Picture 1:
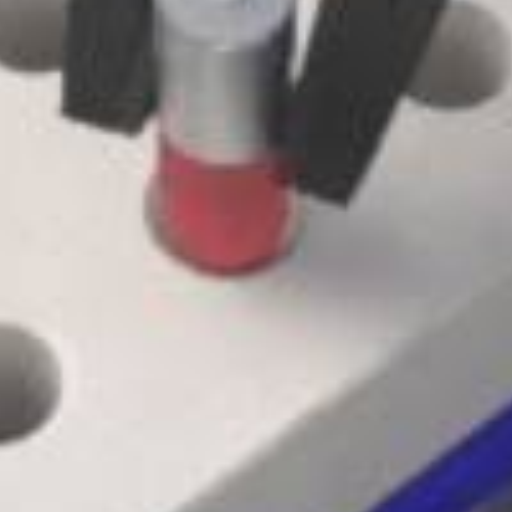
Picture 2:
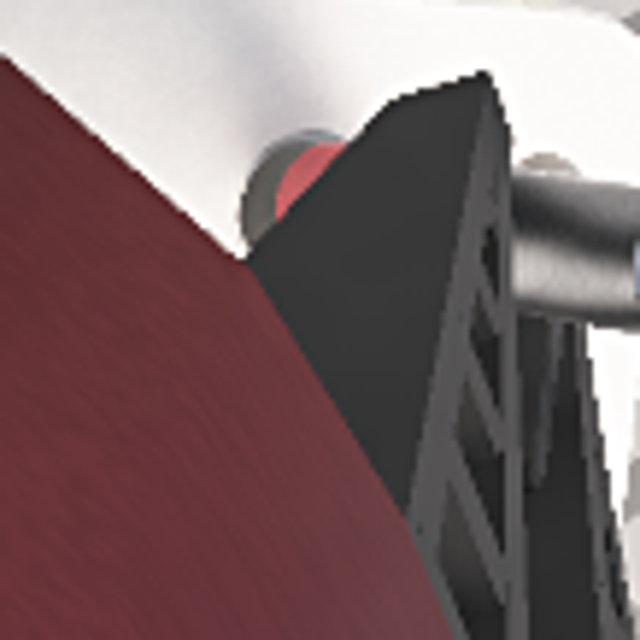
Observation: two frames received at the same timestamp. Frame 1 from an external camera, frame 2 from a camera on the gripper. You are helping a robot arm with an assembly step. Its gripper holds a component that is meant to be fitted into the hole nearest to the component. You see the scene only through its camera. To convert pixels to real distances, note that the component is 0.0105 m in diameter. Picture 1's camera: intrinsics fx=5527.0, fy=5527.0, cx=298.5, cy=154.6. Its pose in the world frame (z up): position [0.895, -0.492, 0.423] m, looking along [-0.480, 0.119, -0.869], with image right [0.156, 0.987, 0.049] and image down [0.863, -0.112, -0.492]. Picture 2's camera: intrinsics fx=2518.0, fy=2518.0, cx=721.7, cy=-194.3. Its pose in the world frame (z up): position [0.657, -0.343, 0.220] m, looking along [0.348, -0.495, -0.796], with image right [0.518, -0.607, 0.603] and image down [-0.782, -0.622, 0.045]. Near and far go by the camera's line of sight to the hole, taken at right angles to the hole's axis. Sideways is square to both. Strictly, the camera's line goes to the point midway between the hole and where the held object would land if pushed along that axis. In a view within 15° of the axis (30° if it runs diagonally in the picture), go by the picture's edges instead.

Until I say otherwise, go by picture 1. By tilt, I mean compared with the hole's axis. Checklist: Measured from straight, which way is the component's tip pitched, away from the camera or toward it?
The tip is pitched 7° away from the camera.
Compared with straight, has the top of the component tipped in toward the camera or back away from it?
It has tipped 7 degrees in toward the camera.
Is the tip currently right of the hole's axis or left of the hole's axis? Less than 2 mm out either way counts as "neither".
neither
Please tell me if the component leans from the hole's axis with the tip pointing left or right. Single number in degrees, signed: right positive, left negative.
1
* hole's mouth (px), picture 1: [226, 208]
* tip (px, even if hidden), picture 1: [223, 208]
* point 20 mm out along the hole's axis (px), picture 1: [236, 82]
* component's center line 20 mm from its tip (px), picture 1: [224, 111]
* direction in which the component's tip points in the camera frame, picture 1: [-0.02, 0.38, 0.93]
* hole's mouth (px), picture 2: [306, 210]
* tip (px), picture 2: [326, 206]
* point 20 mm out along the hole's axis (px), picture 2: [430, 255]
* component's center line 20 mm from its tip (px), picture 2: [478, 232]
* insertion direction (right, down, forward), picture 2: [-0.60, -0.05, 0.80]
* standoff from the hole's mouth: 1.7 mm
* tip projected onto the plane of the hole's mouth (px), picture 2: [316, 202]
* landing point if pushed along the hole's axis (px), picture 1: [222, 219]
